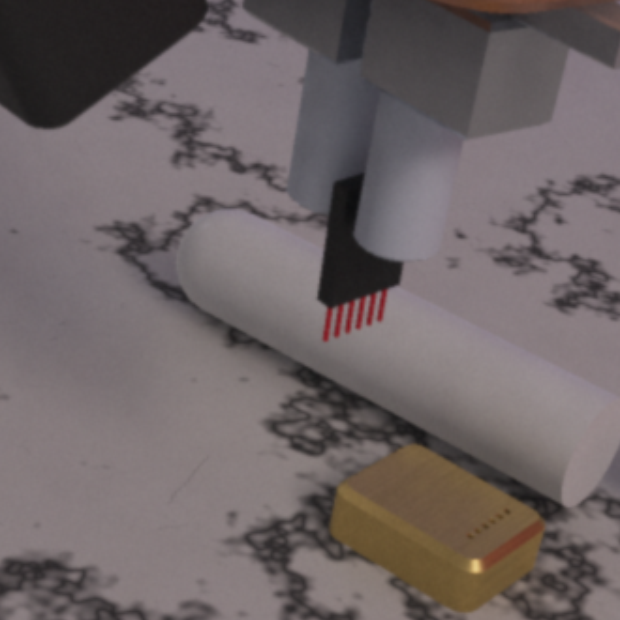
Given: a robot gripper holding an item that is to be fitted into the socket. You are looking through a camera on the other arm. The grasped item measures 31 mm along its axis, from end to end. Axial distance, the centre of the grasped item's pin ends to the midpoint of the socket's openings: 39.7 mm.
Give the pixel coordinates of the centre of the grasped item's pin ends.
(352, 330)

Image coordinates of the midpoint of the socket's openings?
(489, 523)

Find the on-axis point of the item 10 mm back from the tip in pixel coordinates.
(360, 282)

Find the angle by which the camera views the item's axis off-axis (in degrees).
57

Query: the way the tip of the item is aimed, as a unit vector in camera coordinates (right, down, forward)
[-0.13, 0.78, 0.61]

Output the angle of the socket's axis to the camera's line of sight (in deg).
56

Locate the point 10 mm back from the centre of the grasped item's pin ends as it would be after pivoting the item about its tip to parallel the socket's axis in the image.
(362, 280)

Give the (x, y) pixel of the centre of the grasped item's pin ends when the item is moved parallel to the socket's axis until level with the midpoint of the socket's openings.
(317, 510)

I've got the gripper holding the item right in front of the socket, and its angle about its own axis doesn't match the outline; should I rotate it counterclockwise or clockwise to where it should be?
Rotate it 10° counterclockwise.

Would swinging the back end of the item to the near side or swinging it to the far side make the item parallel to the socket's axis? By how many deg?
4° to the far side

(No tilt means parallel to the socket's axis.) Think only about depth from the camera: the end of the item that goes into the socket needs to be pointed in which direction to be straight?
Toward the camera

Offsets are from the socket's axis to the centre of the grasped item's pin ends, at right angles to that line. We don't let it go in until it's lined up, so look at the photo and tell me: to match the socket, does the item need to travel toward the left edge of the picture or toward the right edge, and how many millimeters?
Toward the right edge, 33 mm

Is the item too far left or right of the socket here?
left

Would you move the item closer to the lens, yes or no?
No

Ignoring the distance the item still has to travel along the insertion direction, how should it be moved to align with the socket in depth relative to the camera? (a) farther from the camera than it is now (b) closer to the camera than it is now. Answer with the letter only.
a
